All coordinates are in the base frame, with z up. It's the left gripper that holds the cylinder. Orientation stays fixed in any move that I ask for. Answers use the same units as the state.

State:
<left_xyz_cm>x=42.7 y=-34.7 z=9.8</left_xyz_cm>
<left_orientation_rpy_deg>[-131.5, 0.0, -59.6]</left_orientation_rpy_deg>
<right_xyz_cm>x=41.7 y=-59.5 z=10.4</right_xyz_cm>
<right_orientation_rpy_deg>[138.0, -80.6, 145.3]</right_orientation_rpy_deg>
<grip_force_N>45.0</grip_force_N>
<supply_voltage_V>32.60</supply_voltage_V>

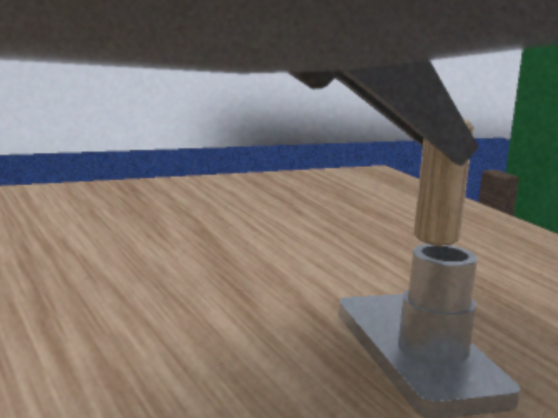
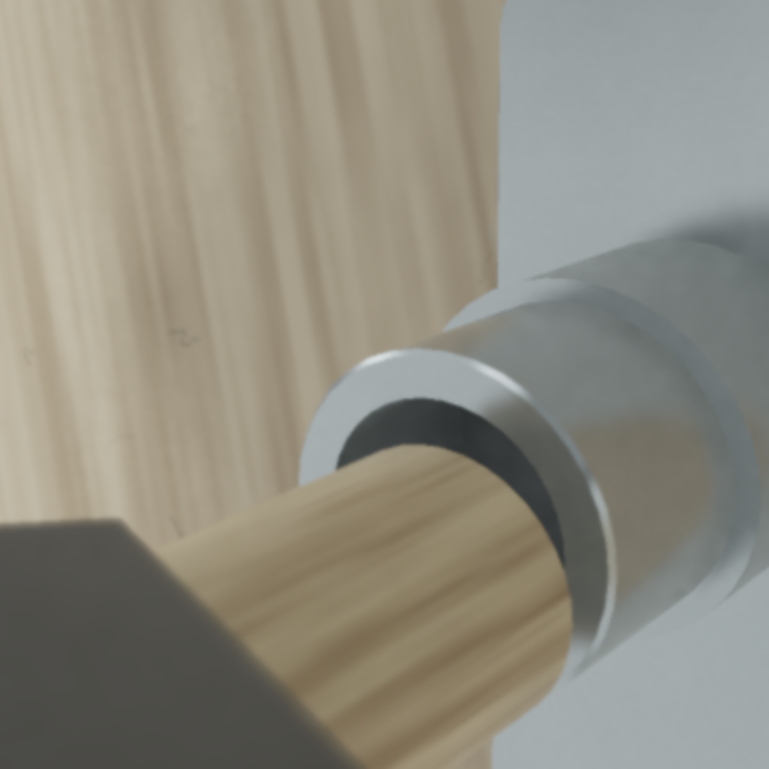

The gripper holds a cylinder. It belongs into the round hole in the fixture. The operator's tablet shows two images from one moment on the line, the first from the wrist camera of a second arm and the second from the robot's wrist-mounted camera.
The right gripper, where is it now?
x=41.7 y=-59.5 z=10.4
